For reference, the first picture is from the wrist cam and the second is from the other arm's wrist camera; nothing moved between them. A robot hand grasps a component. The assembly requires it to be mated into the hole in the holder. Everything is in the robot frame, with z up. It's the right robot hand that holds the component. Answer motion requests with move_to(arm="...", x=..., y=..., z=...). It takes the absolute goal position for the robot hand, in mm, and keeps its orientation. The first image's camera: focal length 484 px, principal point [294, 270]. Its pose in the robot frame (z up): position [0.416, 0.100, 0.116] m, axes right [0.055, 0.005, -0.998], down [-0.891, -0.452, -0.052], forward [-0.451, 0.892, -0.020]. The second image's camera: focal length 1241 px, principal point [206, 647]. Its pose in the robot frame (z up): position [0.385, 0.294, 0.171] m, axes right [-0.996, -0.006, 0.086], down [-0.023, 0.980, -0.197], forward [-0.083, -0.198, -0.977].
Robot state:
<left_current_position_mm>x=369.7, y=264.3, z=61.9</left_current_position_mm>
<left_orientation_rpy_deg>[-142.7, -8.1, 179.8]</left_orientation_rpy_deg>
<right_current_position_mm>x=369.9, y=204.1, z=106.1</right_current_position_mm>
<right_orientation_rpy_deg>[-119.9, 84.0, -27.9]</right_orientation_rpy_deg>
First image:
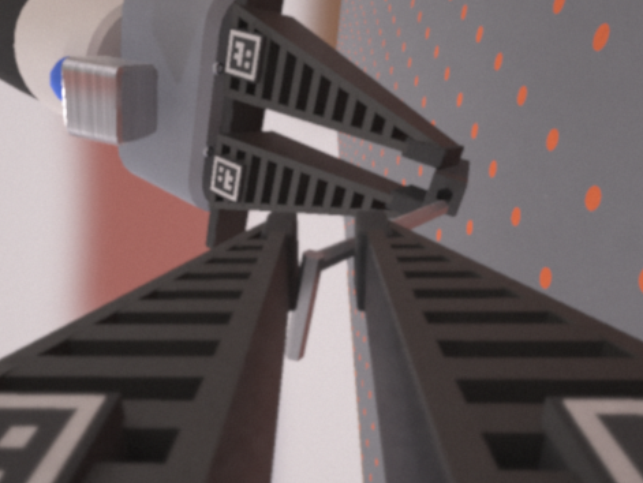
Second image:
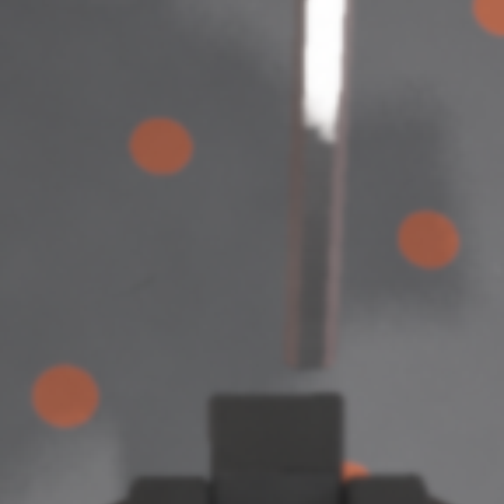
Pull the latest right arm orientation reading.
[-119.9, 84.0, -27.9]
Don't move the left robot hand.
move_to(arm="left", x=369.7, y=264.3, z=61.9)
